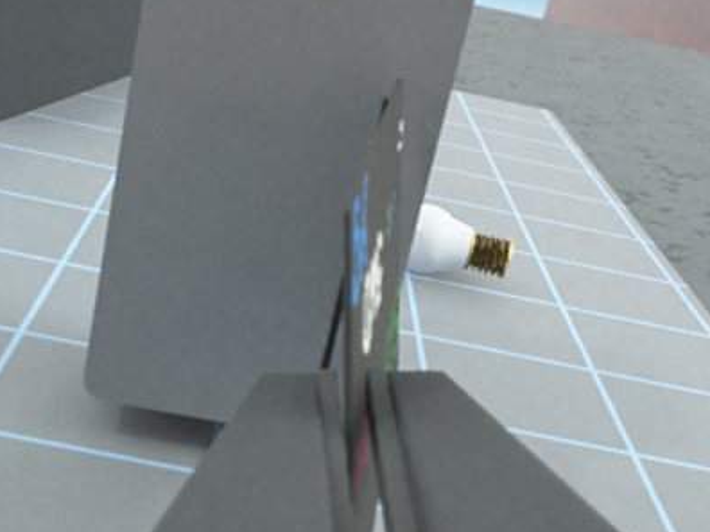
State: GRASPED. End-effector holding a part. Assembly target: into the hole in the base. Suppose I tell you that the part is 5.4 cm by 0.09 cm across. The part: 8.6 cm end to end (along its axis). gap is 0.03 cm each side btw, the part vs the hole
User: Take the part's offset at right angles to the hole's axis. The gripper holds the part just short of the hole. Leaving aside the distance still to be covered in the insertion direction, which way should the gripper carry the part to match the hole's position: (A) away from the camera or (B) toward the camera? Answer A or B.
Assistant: A

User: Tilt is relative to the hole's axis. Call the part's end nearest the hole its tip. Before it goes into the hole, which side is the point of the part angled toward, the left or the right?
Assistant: It's angled toward the right.

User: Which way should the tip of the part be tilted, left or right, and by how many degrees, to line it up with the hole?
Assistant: Left, 8.2 degrees

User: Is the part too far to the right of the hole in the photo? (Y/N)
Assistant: Y

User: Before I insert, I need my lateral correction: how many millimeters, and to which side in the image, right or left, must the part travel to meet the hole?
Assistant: 8 mm, left

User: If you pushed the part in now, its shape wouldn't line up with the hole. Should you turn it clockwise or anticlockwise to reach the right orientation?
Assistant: Turn it clockwise.

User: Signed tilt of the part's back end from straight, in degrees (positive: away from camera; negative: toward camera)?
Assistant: -4.5°

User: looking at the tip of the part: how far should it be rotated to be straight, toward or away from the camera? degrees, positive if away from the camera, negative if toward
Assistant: -4.5°
